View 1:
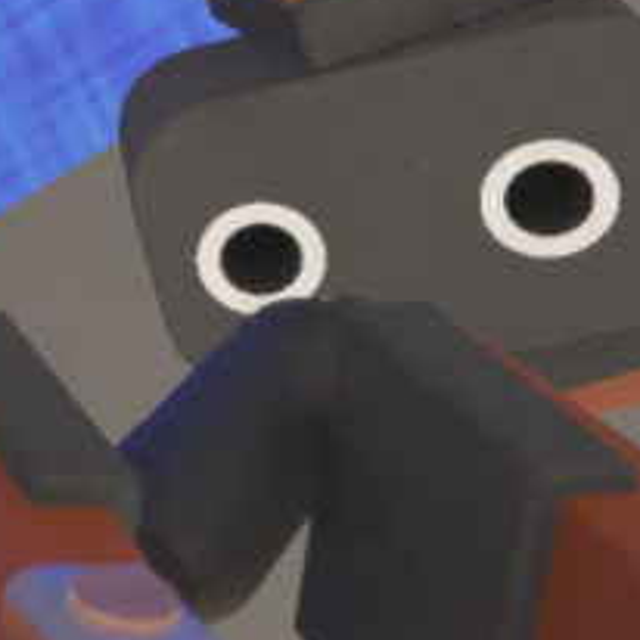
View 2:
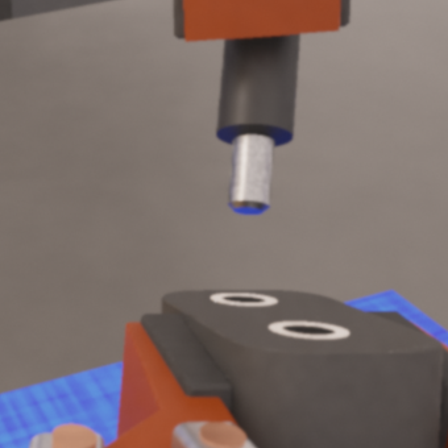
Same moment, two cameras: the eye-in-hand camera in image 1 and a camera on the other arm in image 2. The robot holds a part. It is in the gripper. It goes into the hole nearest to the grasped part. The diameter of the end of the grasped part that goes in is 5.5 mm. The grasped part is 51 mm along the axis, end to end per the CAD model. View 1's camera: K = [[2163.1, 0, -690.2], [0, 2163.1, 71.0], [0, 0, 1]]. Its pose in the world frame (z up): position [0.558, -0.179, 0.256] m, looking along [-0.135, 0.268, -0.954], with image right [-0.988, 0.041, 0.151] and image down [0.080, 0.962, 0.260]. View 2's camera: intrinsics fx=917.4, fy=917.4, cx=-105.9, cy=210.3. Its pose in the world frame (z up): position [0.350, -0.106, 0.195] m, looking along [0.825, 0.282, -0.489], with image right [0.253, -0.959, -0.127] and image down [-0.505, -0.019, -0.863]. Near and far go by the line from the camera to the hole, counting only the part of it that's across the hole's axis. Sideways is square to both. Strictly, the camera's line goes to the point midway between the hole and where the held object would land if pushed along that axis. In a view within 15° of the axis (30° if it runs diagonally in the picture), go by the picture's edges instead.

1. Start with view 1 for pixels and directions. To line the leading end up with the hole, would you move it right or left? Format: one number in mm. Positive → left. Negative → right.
3.7
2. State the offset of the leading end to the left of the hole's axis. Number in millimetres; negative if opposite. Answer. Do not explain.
-3.7
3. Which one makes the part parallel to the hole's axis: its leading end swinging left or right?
left
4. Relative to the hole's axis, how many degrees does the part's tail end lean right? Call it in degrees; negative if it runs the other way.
-16.8
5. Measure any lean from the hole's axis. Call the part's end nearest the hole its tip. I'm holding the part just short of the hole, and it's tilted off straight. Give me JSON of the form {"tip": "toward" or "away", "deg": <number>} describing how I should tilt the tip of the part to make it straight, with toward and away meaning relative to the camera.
{"tip": "toward", "deg": 12.1}
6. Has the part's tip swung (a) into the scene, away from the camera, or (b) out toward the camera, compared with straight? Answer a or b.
a
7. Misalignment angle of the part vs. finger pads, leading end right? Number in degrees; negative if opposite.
38.4
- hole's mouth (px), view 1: (260, 259)
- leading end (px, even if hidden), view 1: (345, 328)
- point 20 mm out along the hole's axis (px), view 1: (296, 362)
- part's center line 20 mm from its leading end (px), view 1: (274, 411)
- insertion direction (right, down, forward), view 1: [0.28, -0.27, 0.92]
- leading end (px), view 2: (248, 211)
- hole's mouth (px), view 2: (243, 299)
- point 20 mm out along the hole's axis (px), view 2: (247, 160)
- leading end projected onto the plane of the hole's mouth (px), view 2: (245, 304)
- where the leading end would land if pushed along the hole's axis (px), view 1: (318, 263)
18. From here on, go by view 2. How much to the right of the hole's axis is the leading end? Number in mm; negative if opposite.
0.3
